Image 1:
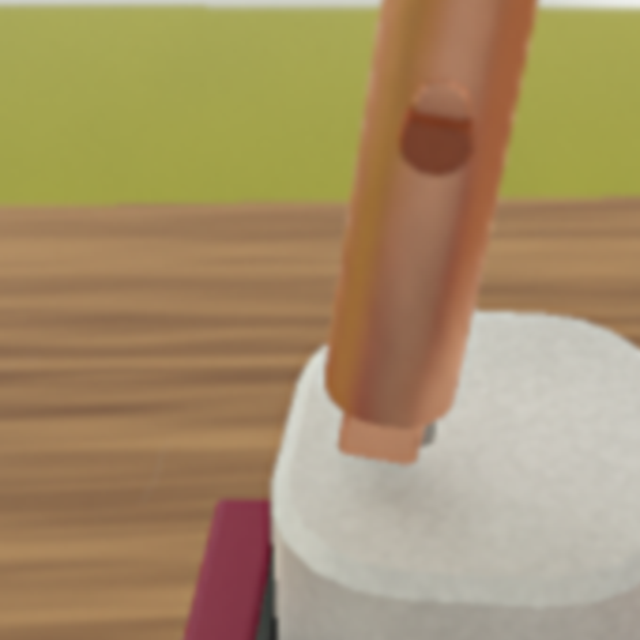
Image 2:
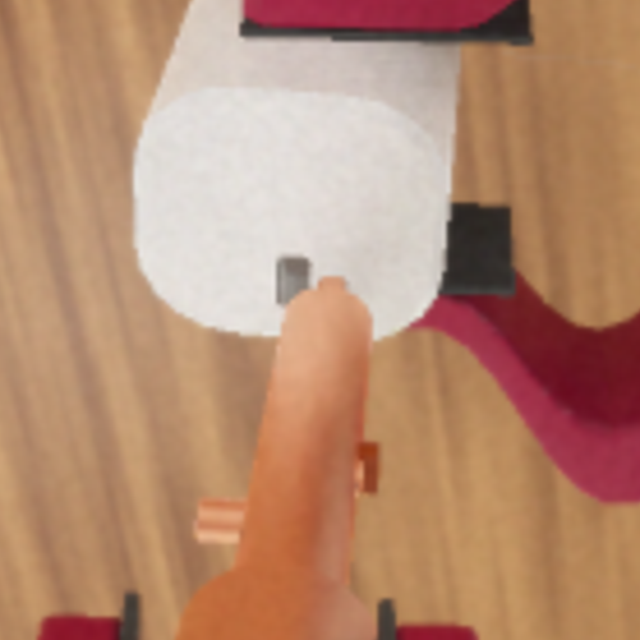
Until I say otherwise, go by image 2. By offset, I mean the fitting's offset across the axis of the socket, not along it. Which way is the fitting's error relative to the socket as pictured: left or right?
Right
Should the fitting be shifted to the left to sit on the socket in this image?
Yes
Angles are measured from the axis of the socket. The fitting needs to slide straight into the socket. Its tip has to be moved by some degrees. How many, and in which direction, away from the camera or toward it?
8.6 degrees, toward the camera.
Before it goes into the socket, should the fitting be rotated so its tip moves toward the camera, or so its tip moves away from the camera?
It should be rotated so its tip moves toward the camera.
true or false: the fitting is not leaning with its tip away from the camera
false
